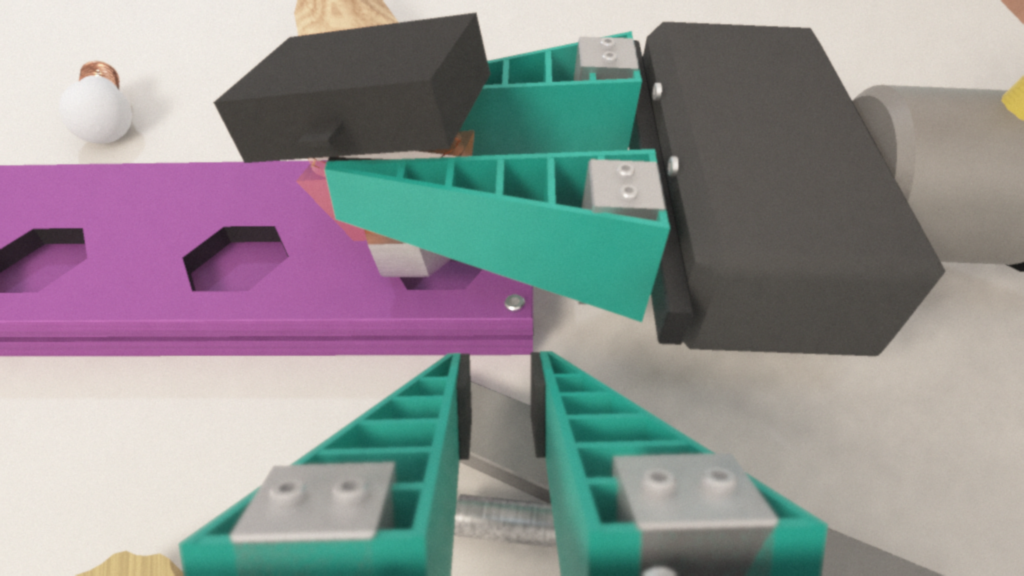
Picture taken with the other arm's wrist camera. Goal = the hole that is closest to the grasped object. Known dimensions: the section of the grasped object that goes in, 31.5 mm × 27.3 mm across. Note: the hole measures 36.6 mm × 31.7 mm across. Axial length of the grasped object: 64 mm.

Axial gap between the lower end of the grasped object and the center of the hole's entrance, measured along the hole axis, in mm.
8.0 mm

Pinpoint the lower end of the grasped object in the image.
[419, 250]

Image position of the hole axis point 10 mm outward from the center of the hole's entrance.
[437, 232]

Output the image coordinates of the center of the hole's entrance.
[440, 255]

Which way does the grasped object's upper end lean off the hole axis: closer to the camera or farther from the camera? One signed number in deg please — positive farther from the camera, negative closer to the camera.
8

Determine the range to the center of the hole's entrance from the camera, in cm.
22.3 cm

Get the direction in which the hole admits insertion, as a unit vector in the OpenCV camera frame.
[0.03, 0.69, 0.72]

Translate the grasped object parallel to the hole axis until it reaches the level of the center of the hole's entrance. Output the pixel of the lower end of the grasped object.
[422, 268]

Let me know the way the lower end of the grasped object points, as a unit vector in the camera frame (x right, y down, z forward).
[0.19, 0.75, 0.63]

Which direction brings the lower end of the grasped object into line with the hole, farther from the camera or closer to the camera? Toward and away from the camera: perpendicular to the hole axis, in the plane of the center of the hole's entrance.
farther

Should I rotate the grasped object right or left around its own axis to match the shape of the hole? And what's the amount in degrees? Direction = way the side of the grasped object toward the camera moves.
10 degrees right

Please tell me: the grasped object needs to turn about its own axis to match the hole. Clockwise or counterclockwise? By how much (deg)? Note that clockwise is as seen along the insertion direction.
10 degrees counterclockwise

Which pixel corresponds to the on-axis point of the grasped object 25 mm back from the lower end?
[395, 183]

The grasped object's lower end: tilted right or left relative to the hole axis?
right

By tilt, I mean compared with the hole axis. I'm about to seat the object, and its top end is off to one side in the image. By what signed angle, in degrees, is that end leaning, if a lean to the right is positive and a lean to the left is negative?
-8°
